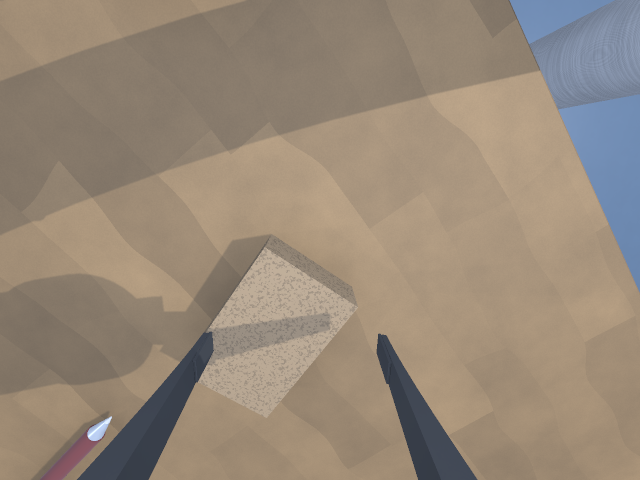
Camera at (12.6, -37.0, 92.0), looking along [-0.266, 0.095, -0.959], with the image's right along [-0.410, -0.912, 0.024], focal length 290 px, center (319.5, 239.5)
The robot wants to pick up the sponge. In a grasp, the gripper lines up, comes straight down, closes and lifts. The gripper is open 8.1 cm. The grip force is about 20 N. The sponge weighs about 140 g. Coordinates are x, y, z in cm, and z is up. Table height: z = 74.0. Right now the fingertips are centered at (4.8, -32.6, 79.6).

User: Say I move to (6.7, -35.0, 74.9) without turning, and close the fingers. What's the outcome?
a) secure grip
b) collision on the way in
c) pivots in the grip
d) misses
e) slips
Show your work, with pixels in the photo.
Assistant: Open fingertips: (256, 256) and (385, 259)
Their height above the table: 0.9 cm
Way in: a finger hits the sponge at (250, 276).
Answer: b
